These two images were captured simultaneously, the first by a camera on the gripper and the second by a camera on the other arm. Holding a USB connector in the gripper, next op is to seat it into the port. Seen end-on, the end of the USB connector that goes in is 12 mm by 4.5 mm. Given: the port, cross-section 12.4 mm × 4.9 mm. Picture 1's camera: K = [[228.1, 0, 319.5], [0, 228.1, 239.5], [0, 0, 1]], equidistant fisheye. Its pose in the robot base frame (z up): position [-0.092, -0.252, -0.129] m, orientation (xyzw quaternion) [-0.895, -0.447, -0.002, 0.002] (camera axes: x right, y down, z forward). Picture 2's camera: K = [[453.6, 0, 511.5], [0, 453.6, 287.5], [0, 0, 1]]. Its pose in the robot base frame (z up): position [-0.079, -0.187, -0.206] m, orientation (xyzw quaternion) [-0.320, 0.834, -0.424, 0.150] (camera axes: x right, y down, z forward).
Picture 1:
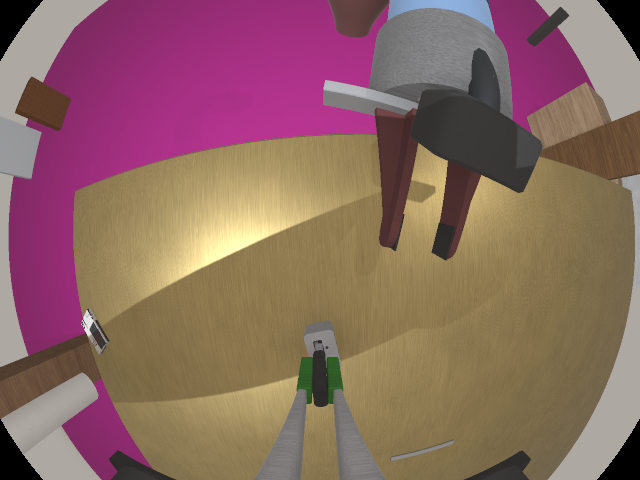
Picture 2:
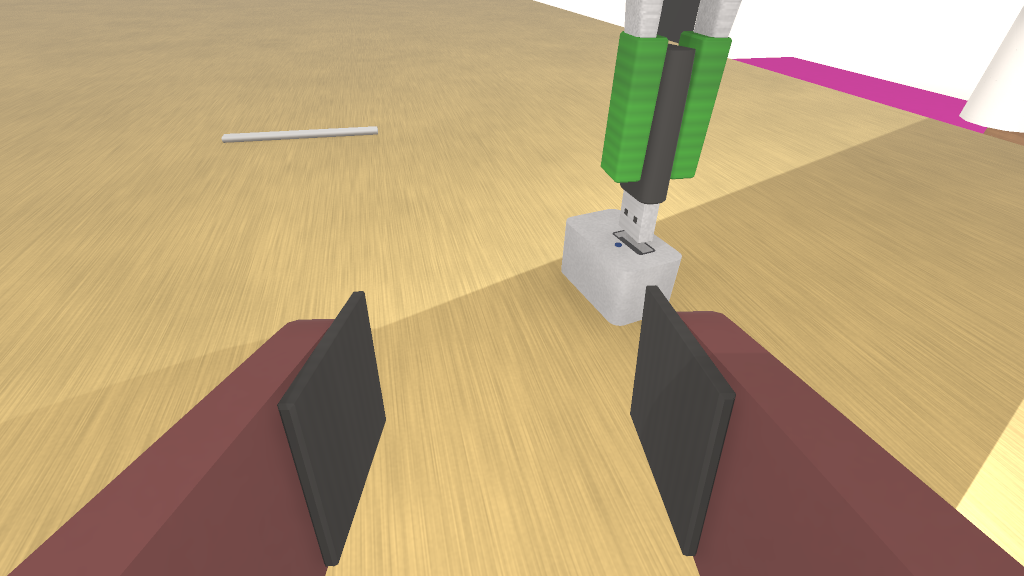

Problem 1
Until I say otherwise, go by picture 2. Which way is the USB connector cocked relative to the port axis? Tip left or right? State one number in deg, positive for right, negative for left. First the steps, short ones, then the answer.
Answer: Tip at (634, 233)
30 mm back along its center line: (653, 124)
If it were straight, that would be at (656, 126)
The difference has a component of 3.9 px left
At about 4.18 px/mm, that's 3.9 / 4.18 = 0.9 mm
Its rear end leans asin(0.9 / 30) = 2° that way, so its tip points right
Answer: +2
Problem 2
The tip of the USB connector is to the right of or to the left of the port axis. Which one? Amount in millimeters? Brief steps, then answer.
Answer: Tip at (634, 233), port at (633, 241)
Gap along the axis ≈ 2.8 mm
Pushed straight in, it lands at (632, 241)
Its miss has a component of 0.3 px left
Scale that way ≈ 3.57 px/mm
Offset = 0.3 / 3.57 = 0.1 mm
Answer: left, 0.1 mm
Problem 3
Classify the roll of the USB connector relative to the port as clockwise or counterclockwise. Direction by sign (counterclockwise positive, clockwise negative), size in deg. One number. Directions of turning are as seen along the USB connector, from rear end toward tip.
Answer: -9
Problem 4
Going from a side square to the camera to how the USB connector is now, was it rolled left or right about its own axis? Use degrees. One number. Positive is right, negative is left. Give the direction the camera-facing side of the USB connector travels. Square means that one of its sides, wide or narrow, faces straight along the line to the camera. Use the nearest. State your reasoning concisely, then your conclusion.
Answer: Across its tip, its midline runs from (627, 234) to (641, 232)
Square to the camera, that would run from (626, 232) to (642, 234)
So it's rolled about 32° right
Answer: +32
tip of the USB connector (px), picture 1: (319, 350)
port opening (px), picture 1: (319, 348)
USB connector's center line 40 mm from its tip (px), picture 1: (320, 387)
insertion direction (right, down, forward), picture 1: [-0.01, 0.00, 1.00]
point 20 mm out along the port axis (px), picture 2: (647, 175)
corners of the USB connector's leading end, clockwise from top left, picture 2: (618, 225), (631, 223), (652, 241), (637, 243)
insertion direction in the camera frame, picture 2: [-0.02, 0.80, 0.60]
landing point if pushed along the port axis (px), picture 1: (319, 348)
